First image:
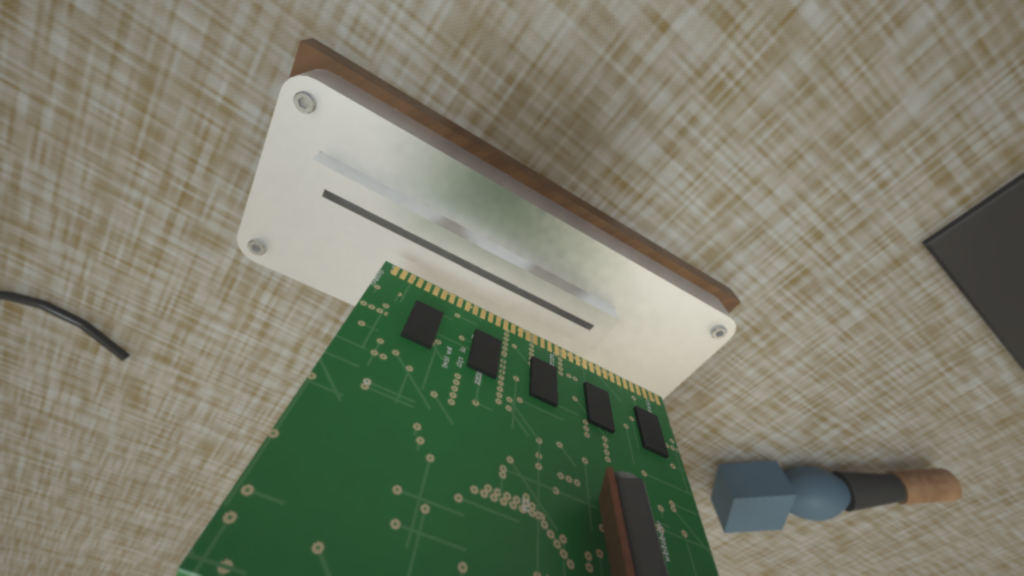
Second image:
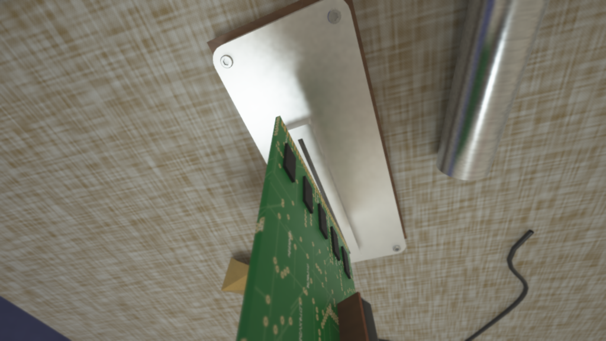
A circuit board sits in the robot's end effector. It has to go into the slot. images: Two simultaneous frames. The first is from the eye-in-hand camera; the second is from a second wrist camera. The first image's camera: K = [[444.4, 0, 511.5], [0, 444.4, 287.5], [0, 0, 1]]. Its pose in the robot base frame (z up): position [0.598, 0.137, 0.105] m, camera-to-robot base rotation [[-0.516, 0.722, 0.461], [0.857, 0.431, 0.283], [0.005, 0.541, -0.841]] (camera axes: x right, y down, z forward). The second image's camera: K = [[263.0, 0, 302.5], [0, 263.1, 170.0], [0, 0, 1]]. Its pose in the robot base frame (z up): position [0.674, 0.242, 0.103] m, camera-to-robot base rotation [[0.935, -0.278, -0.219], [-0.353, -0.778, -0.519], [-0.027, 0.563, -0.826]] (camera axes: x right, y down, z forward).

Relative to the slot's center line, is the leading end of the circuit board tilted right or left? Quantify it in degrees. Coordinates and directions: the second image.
Left, 1°

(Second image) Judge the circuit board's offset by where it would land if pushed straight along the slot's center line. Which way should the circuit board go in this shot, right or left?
It should go right.

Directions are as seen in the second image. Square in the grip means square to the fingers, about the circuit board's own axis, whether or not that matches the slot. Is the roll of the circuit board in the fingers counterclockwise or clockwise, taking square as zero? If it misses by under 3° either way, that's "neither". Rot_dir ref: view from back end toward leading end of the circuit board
Clockwise

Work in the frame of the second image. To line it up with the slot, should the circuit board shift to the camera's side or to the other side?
the other side

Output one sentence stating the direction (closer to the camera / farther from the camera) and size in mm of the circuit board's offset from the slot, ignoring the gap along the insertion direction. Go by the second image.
The circuit board is 19 mm closer to the camera.

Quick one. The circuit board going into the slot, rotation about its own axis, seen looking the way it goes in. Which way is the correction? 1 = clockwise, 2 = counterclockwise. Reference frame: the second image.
1

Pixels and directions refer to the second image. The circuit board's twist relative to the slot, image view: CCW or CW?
CCW

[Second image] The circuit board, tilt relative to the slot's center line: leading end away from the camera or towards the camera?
Towards

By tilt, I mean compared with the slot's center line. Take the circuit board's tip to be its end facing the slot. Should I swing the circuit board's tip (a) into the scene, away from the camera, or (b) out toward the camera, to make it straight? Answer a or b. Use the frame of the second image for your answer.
a
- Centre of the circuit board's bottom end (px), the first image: (531, 335)
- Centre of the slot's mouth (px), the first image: (470, 266)
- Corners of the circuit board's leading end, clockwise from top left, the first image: (393, 263), (656, 393), (652, 397), (390, 269)
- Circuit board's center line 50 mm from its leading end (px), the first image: (524, 539)
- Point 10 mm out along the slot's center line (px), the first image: (467, 287)
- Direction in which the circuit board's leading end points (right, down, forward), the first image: [0.06, -0.50, 0.86]
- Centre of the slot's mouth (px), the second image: (328, 205)
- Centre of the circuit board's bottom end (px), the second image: (319, 195)
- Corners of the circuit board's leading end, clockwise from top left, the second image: (277, 121), (282, 119), (347, 245), (344, 246)
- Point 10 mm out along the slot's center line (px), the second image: (329, 220)
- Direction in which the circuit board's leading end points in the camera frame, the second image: [0.00, -0.62, 0.78]
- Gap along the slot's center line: 14 mm
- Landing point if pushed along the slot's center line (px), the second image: (318, 175)
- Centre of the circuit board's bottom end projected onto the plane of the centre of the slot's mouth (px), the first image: (529, 301)

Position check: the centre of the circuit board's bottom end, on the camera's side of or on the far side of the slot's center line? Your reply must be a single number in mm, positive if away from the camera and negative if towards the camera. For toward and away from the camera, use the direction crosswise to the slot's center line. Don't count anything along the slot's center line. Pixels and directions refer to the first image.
10

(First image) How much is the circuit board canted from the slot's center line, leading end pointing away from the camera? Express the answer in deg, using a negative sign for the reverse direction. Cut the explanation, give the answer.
2

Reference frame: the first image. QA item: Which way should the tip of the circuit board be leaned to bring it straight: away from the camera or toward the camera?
The tip should be leaned 2° toward the camera.
